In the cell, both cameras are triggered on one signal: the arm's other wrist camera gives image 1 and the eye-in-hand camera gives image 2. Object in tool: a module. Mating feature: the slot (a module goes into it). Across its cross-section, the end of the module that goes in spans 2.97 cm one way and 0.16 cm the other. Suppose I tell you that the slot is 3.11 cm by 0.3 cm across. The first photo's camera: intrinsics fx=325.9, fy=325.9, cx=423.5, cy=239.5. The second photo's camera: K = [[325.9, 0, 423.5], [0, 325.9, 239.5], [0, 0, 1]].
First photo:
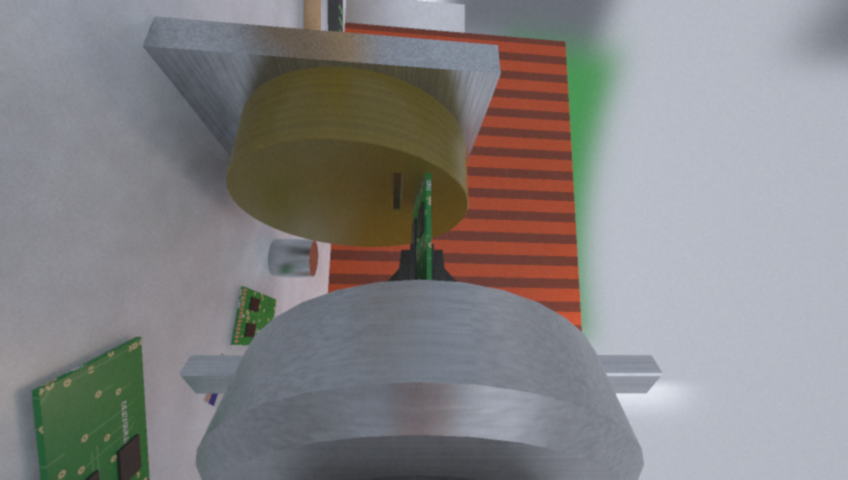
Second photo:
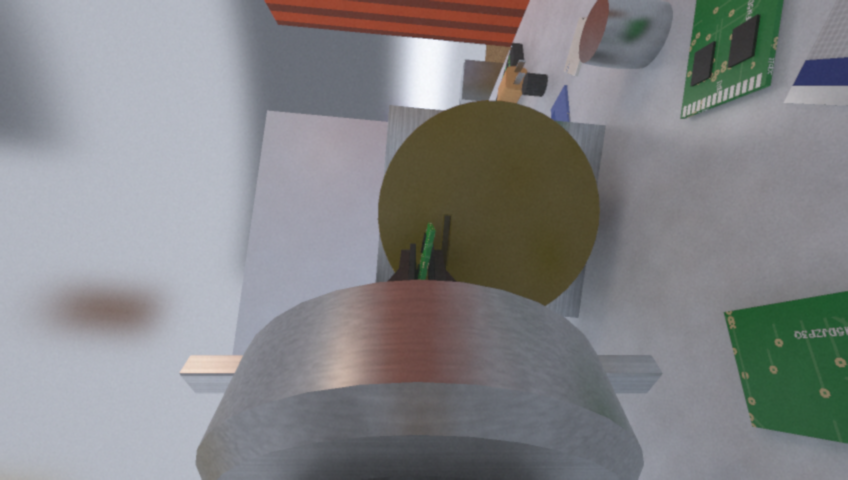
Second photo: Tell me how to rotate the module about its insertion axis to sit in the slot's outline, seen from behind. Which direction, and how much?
Counterclockwise, 6 degrees
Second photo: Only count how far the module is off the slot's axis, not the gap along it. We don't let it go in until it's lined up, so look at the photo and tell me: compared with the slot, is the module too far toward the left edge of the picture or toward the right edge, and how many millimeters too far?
Toward the left edge, 9.9 mm
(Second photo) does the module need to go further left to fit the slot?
no
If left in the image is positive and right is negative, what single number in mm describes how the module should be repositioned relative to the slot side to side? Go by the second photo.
-9.9 mm
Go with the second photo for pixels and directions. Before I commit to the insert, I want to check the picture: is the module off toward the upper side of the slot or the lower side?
It's off toward the lower side in the picture.
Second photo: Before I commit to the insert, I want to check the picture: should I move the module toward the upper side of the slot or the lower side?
Move it toward the upper side in the picture.
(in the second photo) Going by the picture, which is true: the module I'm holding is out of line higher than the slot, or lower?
lower
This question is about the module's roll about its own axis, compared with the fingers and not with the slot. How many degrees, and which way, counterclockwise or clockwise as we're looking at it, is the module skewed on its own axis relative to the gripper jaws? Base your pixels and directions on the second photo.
12 degrees clockwise
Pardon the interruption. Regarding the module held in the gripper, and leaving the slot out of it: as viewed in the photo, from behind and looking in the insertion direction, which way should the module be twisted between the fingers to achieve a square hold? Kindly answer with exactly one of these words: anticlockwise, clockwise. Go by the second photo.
anticlockwise
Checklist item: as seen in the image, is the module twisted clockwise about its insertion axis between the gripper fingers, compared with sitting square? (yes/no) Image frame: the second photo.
Yes
